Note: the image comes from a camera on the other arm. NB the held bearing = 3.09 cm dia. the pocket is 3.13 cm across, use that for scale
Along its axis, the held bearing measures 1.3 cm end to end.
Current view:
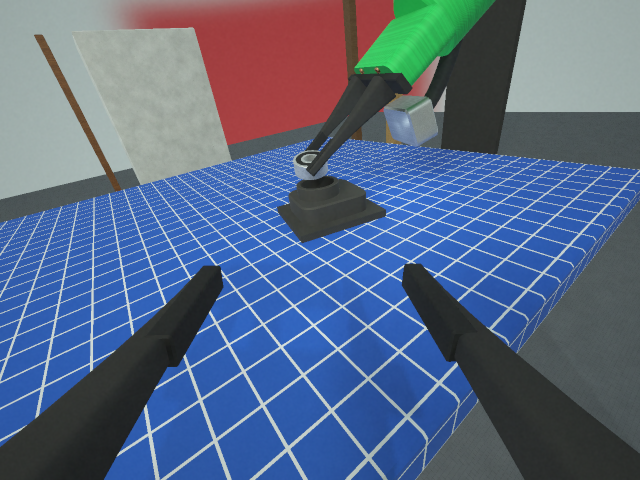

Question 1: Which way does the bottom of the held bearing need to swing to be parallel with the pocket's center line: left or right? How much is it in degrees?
right, 2°
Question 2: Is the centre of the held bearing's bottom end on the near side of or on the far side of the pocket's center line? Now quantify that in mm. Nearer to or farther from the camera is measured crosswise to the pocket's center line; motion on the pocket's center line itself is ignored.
Hard to tell from this view: somewhere between 0.0 mm and 13.0 mm to the far side. I'd look again from closer, or from another side.
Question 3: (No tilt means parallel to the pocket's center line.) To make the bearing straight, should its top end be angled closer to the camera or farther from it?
It should be angled farther from the camera.
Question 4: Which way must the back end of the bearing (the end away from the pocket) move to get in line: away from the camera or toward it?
Away from the camera
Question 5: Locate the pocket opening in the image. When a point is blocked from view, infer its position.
[317, 182]
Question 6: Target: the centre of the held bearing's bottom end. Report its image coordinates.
[311, 171]
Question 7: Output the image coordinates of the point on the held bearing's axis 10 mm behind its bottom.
[310, 161]
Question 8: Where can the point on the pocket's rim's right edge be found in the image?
[333, 179]
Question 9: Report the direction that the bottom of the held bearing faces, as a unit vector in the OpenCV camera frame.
[0.08, 0.71, 0.70]
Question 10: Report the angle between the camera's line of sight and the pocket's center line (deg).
72°
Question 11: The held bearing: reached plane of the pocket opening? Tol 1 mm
no
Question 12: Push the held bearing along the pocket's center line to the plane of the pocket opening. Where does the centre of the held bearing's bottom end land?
[312, 181]
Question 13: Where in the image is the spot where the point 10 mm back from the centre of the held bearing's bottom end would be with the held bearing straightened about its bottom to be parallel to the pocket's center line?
[309, 160]
